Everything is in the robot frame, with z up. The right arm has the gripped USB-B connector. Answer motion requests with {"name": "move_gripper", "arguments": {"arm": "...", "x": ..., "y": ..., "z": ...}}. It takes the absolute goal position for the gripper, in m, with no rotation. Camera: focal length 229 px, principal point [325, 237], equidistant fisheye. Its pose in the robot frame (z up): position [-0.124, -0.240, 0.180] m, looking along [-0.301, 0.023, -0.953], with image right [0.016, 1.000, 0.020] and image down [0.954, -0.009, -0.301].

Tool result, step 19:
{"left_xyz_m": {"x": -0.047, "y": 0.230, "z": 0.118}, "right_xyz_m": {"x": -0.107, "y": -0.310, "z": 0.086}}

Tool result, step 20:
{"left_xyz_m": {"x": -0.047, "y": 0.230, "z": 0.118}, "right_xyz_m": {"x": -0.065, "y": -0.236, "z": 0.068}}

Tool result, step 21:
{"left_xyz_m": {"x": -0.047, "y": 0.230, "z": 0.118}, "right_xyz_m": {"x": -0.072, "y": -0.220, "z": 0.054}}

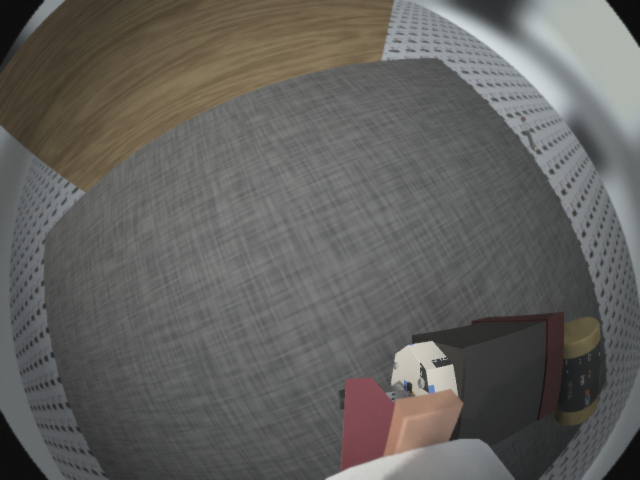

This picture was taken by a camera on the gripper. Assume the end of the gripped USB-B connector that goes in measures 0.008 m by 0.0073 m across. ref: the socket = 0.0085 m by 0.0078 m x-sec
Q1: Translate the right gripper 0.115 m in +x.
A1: {"name": "move_gripper", "arguments": {"arm": "right", "x": 0.043, "y": -0.220, "z": 0.054}}
